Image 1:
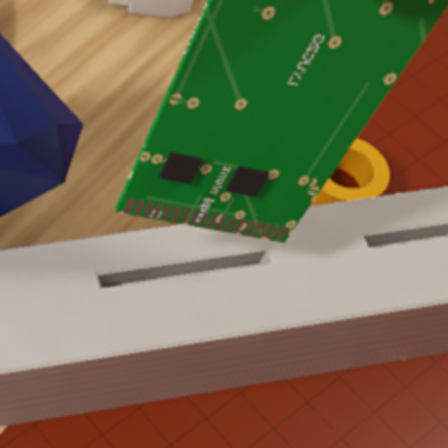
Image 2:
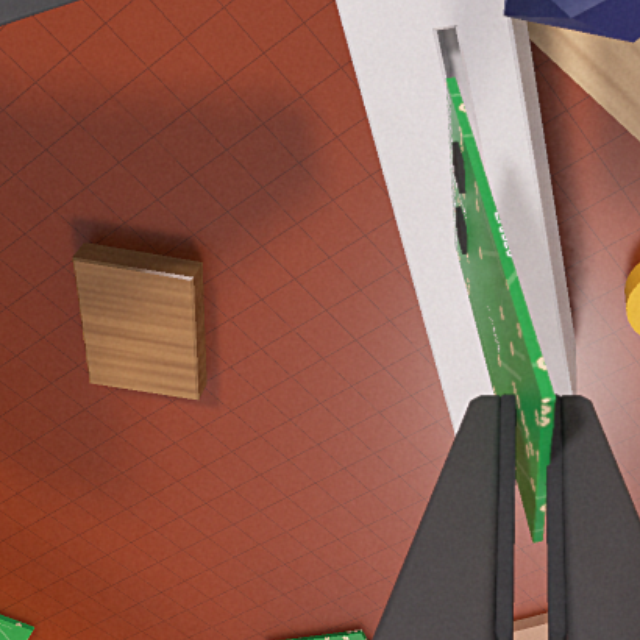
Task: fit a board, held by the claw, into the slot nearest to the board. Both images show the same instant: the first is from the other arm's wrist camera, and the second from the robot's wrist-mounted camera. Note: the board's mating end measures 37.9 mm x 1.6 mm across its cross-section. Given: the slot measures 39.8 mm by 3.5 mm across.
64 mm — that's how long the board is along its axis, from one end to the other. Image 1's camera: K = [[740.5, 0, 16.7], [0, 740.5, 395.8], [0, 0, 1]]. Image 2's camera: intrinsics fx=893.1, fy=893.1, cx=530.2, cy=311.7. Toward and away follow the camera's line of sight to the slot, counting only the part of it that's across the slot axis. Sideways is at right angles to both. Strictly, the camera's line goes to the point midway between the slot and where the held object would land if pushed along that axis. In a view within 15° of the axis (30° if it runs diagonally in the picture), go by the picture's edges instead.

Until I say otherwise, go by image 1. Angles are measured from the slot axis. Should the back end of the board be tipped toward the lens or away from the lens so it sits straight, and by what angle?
Toward the lens, 20°
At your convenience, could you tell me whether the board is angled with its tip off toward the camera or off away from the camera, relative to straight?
Toward
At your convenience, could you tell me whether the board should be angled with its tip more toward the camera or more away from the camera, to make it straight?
Away
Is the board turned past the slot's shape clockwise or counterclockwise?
clockwise
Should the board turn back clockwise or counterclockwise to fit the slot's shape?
counterclockwise
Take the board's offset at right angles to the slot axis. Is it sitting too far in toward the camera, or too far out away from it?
Too far in toward the camera
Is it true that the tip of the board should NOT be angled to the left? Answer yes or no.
yes
